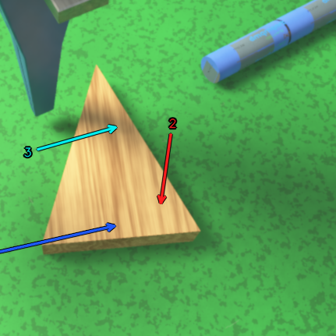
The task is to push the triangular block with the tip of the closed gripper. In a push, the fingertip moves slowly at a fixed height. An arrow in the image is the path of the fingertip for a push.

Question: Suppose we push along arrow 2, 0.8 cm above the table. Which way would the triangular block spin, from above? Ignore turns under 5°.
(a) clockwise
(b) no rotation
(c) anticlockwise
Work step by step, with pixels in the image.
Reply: The push goes from (170, 134) to (160, 202).
In the image, it goes mostly down.
The center of mass is at (110, 180).
The push's line passes right of the center of mass.
Pushing down, right of the center of mass, turns it clockwise.
Answer: a
